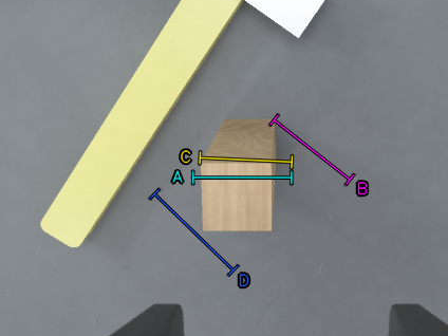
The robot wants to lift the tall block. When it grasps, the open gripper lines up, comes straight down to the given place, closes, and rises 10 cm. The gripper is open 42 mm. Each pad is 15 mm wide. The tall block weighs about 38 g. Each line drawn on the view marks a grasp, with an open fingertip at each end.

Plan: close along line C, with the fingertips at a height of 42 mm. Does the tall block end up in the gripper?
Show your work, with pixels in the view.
Open fingertips: (200, 157) and (291, 161)
Way in: clear.
The fingers overlap it by 45 mm from their tips.
Width at the pads: 26 mm
Once gripped, the pads press on it head-on.
Weight: about 38 g
Center of mass: (244, 166), 3 mm horizontally from the middle of where it's gripped
The pads can hold that.
Answer: Yes.
